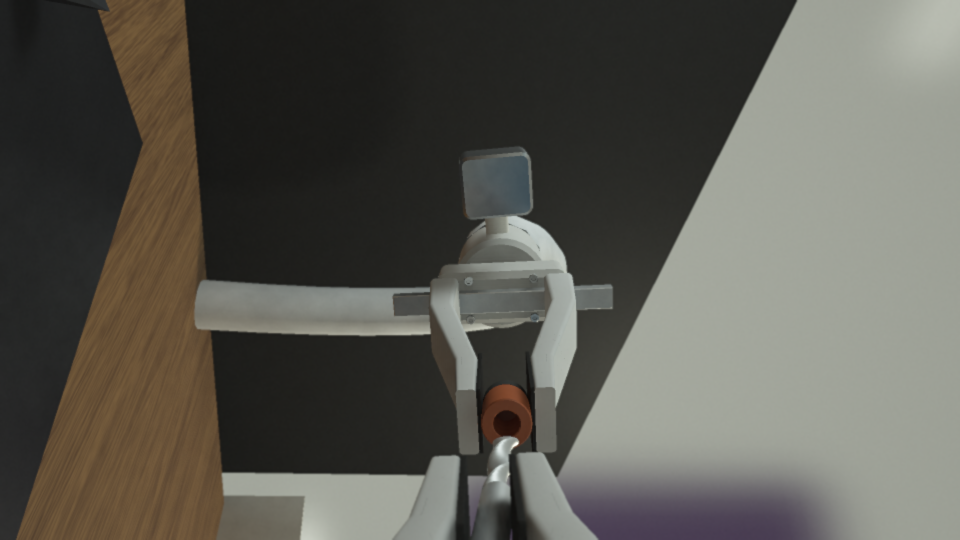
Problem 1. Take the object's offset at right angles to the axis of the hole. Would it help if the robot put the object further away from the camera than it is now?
No
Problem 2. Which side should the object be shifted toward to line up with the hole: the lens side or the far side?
the lens side
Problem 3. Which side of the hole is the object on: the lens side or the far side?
the far side
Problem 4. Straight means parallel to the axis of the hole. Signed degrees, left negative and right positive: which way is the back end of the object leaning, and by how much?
-4°
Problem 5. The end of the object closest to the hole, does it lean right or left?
It leans right.
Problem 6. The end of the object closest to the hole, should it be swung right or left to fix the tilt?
It should be swung left.
